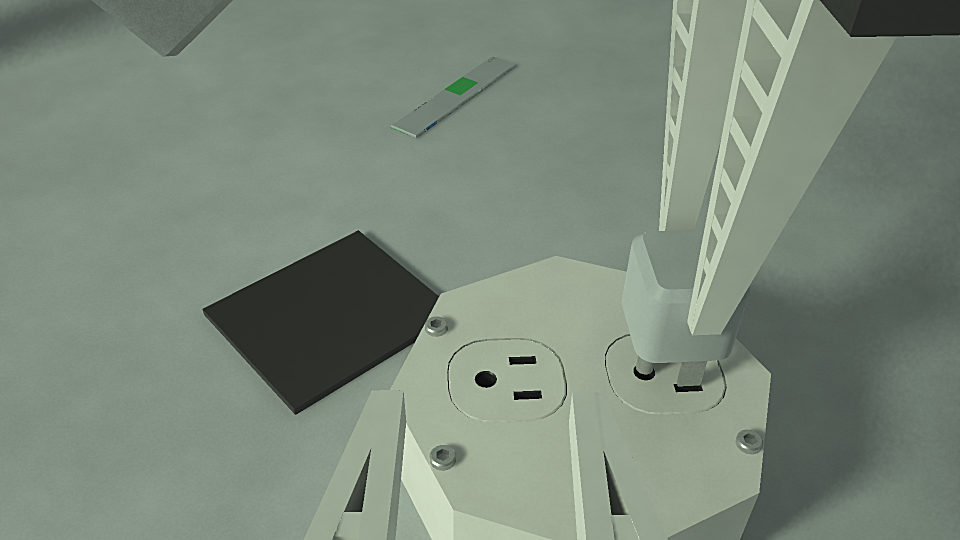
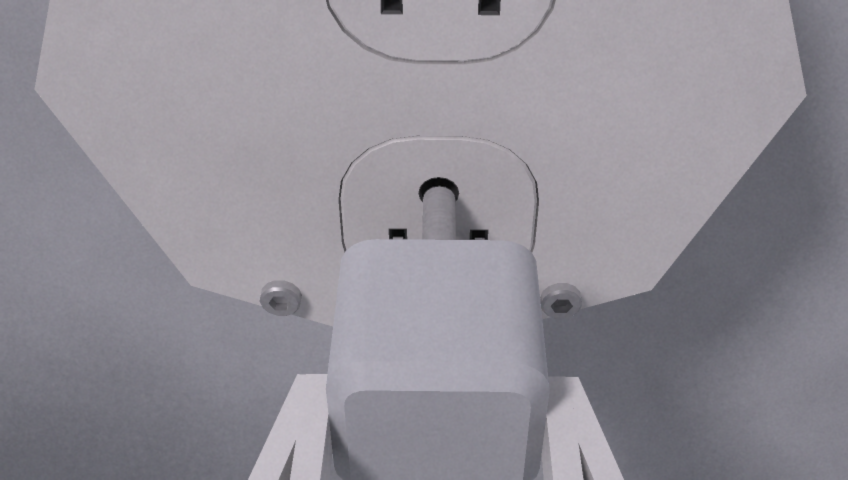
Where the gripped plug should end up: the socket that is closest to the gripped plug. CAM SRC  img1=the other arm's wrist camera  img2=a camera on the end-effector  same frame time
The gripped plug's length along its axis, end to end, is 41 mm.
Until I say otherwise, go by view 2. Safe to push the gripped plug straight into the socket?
Yes. It's lined up and straight, so guide it straight in.
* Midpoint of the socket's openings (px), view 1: (664, 371)
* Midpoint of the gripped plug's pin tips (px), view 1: (664, 368)
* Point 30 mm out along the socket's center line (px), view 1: (683, 294)
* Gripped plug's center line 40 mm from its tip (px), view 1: (690, 261)
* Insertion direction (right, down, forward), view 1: [-0.02, 0.75, 0.67]
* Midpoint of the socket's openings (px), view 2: (438, 222)
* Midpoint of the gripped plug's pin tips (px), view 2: (438, 226)
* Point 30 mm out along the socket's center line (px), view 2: (437, 370)
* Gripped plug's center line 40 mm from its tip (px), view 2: (437, 438)
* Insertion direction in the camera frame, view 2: [0.01, -0.66, 0.75]
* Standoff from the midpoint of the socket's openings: 1.1 mm
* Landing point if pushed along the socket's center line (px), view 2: (439, 221)
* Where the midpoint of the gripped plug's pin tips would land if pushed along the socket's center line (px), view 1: (664, 370)
